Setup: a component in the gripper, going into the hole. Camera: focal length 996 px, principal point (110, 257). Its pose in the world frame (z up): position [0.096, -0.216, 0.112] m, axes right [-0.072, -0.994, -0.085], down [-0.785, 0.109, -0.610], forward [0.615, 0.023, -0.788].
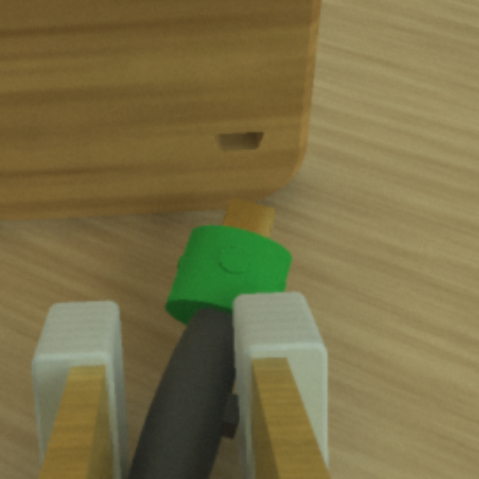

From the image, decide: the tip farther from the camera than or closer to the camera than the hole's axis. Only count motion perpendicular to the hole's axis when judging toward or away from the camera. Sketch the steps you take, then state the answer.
Tip at (252, 209), hole at (239, 141)
Gap along the axis ≈ 9.2 mm
Pushed straight in, it lands at (246, 158)
Its miss has a component of 17.6 px farther from the camera
Scale that way ≈ 5.12 px/mm
Offset = 17.6 / 5.12 = 3.4 mm
Answer: Farther

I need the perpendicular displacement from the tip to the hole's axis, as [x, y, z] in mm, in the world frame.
[0.1, 1.1, 3.4]

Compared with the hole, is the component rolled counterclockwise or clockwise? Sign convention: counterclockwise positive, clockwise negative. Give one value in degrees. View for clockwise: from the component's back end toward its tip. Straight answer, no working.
-6

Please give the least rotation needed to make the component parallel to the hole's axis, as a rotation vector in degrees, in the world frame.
[0, 0, 18]

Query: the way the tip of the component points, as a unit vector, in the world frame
[0.92, -0.38, 0.01]
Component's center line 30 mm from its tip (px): (190, 406)
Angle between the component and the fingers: 40°
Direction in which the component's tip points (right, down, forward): [0.31, -0.77, 0.55]
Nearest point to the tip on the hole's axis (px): (244, 193)
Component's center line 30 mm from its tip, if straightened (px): (275, 414)
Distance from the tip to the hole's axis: 3.5 mm
